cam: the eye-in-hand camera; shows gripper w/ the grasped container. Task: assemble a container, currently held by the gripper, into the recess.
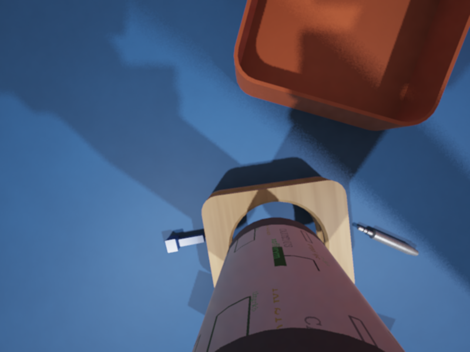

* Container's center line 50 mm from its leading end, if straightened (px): (295, 334)
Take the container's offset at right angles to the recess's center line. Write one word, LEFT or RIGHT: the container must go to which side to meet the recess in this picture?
RIGHT
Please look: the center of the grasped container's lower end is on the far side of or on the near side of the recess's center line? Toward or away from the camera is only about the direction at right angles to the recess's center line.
Near side
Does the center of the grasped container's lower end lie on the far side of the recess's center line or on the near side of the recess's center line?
Near side
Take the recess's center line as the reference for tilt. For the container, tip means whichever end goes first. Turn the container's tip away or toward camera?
toward
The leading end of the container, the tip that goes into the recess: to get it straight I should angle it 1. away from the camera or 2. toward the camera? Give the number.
2
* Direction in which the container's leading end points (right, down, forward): [0.11, -0.08, 0.99]
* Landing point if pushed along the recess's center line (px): (270, 245)
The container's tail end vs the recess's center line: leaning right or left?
Left
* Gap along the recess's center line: 29.9 mm
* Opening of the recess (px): (278, 248)
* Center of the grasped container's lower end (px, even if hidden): (276, 266)
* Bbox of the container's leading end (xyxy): [229, 219, 326, 311]
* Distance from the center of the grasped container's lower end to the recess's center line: 6.4 mm
